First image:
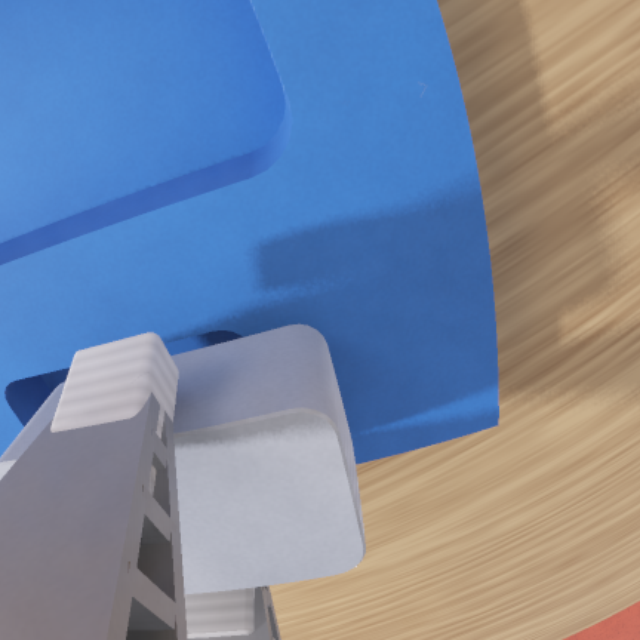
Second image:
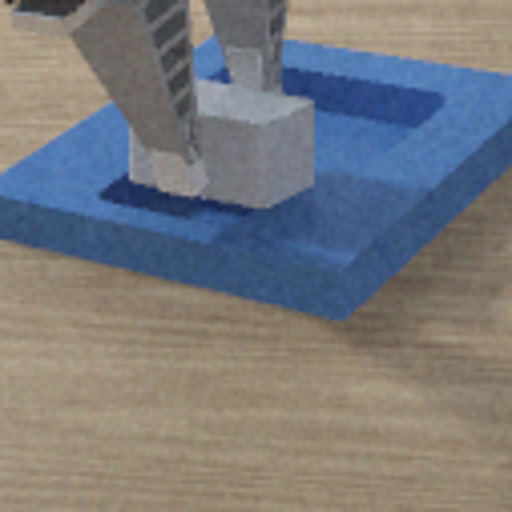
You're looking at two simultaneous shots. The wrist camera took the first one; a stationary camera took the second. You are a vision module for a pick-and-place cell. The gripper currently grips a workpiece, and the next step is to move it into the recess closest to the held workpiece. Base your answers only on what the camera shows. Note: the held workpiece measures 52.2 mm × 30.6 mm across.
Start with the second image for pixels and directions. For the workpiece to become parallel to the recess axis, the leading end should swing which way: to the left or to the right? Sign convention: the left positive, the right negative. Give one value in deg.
-7

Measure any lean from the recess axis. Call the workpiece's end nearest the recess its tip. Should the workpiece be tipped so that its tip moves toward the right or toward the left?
Its tip should move toward the right.

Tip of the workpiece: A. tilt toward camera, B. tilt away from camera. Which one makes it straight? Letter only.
B

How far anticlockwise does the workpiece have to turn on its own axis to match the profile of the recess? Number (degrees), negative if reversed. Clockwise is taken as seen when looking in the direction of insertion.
0

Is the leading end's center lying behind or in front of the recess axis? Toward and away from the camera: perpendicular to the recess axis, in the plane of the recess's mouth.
In front

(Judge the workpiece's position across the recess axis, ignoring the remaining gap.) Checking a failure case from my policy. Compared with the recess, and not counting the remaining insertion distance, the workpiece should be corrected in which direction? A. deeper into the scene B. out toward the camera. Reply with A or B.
A

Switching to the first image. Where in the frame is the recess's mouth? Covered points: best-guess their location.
x=139, y=419

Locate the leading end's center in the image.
x=199, y=427

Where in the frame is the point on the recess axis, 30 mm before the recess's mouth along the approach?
x=105, y=543

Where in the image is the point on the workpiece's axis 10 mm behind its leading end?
x=190, y=460

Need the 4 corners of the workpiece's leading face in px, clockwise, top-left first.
x=47, y=386, x=317, y=318, x=354, y=462, x=107, y=505

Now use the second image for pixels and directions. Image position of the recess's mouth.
x=188, y=191

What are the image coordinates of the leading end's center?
x=221, y=182

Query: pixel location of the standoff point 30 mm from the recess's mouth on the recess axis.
x=176, y=104

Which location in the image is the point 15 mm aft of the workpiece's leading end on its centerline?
x=221, y=135

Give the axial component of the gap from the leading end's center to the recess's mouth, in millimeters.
6

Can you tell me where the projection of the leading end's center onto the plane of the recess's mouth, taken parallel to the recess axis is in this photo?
x=223, y=198

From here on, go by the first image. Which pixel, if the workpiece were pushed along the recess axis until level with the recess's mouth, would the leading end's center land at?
x=202, y=406

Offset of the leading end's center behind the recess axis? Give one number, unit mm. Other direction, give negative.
-7
